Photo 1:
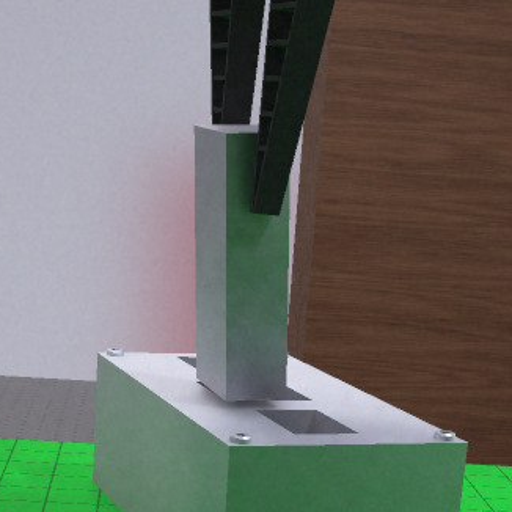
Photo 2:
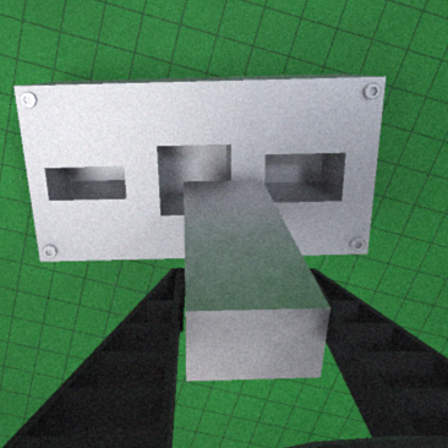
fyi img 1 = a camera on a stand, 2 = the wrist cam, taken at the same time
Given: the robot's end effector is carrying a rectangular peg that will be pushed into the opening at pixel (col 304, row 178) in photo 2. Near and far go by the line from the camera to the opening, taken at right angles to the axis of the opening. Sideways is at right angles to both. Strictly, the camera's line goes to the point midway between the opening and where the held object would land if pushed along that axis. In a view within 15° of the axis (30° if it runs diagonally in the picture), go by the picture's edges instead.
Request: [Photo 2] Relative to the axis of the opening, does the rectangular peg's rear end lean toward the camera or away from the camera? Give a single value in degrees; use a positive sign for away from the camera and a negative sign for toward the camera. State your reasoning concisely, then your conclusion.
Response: If it were straight, the rectangular peg would be seen about 20° from end-on
It's seen about 25° from end-on
Its rear end leans 25 - 20 = 5° away from the camera, so its tip points toward the camera
So: 5

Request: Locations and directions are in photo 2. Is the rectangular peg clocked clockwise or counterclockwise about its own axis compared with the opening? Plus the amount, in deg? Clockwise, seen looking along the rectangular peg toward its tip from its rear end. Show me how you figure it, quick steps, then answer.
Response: Across its tip, its midline runs from (183, 204) to (260, 203)
Matched to the opening, that would run from (183, 205) to (260, 202)
So it's rolled about 1° clockwise
So: clockwise, 1°

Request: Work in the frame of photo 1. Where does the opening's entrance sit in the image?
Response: (305, 421)

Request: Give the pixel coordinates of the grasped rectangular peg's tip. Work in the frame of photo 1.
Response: (240, 387)

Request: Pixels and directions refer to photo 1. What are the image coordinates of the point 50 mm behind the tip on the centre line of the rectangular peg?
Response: (240, 239)

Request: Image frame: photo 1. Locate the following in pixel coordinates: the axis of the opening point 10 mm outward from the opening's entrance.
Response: (308, 391)

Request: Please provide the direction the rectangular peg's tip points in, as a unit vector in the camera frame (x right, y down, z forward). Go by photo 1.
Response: [-0.01, 0.93, 0.36]

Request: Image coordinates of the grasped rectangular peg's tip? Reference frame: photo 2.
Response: (222, 203)

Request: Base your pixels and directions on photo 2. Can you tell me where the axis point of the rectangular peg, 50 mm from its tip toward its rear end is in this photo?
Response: (237, 266)

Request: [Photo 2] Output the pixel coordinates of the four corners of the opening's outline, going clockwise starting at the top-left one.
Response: (265, 154), (345, 152), (342, 201), (264, 203)

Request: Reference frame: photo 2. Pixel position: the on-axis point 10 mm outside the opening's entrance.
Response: (310, 184)

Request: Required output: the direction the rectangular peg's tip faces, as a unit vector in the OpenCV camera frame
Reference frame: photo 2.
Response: [-0.04, -0.36, 0.93]

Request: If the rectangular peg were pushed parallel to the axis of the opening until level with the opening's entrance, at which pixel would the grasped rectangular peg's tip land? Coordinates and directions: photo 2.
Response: (222, 200)

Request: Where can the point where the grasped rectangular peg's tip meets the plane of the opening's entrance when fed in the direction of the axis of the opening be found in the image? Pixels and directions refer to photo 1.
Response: (239, 398)

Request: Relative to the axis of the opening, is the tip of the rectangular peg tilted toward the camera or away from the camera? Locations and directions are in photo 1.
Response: away

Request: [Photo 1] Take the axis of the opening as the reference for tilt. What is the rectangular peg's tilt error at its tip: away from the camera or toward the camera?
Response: The tip is off by 4° away from the camera.
